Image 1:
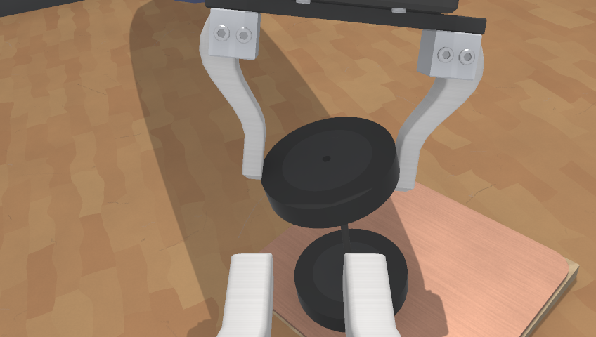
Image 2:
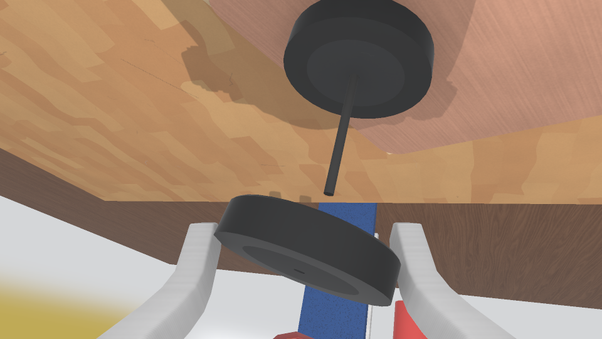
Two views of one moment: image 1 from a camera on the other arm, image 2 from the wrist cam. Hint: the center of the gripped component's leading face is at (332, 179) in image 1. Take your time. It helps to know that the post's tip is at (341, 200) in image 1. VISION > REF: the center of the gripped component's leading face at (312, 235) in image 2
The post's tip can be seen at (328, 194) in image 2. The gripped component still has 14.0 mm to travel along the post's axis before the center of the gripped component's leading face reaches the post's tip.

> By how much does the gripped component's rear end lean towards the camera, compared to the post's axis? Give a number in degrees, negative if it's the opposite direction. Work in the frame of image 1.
-1

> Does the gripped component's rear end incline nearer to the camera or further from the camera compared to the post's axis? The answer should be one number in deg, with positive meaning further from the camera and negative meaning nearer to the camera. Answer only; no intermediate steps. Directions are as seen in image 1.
1

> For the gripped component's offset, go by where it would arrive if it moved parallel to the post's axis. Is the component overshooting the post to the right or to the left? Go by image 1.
left

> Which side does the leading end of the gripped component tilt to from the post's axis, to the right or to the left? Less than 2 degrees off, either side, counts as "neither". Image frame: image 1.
right

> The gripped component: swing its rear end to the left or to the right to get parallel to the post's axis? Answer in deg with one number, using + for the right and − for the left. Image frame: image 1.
7

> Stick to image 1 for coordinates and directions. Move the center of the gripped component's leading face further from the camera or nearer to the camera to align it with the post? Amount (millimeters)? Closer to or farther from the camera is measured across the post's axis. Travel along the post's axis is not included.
1.6 mm further

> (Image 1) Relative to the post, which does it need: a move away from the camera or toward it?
away
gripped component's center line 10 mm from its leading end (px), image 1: (327, 161)
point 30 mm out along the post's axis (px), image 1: (334, 146)
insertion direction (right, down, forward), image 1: [0.13, 0.75, 0.65]
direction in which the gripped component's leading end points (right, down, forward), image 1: [0.26, 0.74, 0.62]
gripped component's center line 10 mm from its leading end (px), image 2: (301, 266)
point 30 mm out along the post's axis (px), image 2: (307, 289)
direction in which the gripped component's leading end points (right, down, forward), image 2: [0.35, -0.85, 0.40]
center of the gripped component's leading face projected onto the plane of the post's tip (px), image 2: (321, 194)
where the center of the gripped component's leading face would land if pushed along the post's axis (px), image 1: (336, 203)

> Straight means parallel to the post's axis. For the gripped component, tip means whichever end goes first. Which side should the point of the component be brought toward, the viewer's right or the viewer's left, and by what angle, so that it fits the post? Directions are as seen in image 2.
The viewer's left, 7°

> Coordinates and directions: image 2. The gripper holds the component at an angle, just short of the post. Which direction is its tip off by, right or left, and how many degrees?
Right, 7 degrees
